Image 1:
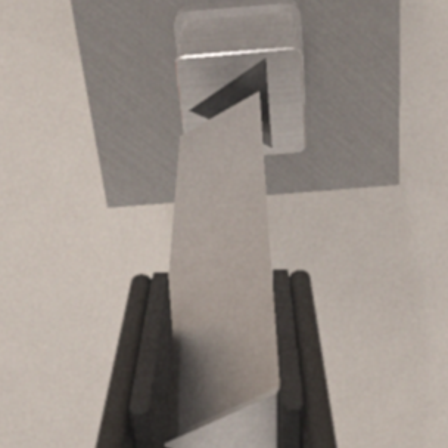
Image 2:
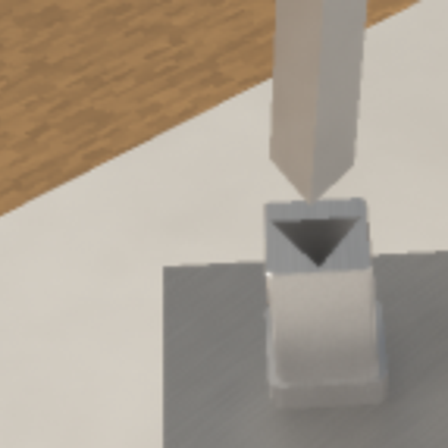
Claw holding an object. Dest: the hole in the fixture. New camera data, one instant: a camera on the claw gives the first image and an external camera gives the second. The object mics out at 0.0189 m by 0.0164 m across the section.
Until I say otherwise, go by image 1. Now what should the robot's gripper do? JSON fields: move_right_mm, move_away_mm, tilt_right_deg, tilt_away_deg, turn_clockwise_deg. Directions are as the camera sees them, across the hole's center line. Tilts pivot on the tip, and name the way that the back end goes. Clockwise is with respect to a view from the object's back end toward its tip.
{"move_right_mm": 2.0, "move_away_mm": 0.0, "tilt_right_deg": 0, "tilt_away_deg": -7, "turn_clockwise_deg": -3}
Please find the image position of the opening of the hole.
(242, 106)
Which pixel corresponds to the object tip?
(233, 134)
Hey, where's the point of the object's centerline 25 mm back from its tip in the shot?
(234, 198)
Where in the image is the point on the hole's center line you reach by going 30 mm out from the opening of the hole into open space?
(243, 158)
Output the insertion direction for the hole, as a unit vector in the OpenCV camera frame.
[-0.03, -0.51, 0.86]
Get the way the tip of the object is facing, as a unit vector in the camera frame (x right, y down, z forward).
[-0.03, -0.61, 0.79]
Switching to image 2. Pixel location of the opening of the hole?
(316, 235)
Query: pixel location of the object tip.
(311, 178)
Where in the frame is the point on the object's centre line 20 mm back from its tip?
(316, 100)
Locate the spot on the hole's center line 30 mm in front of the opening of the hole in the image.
(307, 122)
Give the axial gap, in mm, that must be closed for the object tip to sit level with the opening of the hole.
17.0 mm
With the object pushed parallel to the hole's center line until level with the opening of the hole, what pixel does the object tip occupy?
(316, 240)
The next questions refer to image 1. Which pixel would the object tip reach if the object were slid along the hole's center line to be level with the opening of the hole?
(233, 106)
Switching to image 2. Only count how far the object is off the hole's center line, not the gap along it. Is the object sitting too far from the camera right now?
No
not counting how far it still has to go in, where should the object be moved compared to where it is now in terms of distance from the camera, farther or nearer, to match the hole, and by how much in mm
farther, 2.0 mm
